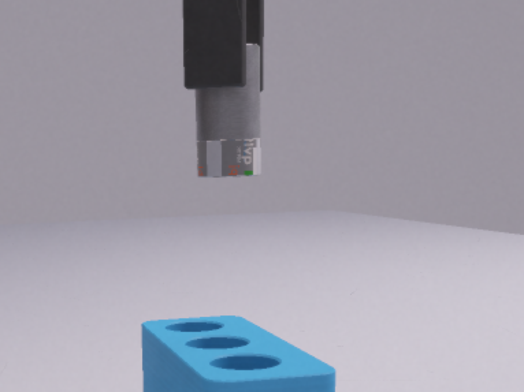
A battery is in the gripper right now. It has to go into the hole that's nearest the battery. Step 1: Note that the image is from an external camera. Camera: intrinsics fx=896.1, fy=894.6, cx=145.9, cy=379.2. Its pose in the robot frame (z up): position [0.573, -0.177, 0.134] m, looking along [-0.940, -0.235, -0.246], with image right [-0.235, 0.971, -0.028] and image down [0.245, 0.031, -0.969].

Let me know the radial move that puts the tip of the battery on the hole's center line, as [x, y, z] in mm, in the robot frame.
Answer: [-2.1, -6.2, 0.0]
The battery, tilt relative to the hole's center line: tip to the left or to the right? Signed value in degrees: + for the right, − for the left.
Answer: +1
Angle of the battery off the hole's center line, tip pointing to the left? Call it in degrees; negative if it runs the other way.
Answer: -1
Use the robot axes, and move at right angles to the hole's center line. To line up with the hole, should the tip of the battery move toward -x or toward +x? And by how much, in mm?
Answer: Hard to tell from this view: probably between 7.0 mm -x and 3.0 mm +x. I'd look again from closer, or from another side.
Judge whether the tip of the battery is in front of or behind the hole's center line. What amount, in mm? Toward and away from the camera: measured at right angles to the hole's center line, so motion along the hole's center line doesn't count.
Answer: Hard to tell from this view: probably between 11.0 mm in front and 1.0 mm behind. I'd look again from closer, or from another side.
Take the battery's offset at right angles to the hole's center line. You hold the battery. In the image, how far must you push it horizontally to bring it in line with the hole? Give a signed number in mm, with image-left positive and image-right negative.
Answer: +5.8 mm
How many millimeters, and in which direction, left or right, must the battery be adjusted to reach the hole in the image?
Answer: 5.8 mm, left
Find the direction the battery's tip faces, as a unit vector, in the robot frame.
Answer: [-0.01, 0.01, -1.00]
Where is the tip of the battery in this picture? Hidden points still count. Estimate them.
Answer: [229, 176]
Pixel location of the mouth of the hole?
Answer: [216, 341]
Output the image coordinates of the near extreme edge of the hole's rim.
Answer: [216, 348]
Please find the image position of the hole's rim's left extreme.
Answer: [184, 342]
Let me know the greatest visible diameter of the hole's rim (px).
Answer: 63 px
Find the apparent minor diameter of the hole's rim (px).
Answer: 13 px
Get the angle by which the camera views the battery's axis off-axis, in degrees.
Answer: 88 degrees
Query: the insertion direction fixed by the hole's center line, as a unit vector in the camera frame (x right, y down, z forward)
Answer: [0.03, 0.97, 0.25]
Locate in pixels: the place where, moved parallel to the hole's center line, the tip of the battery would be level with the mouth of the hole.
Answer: [230, 343]
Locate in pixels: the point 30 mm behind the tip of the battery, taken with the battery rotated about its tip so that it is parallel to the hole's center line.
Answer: [228, 99]
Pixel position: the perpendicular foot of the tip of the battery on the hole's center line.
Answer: [215, 176]
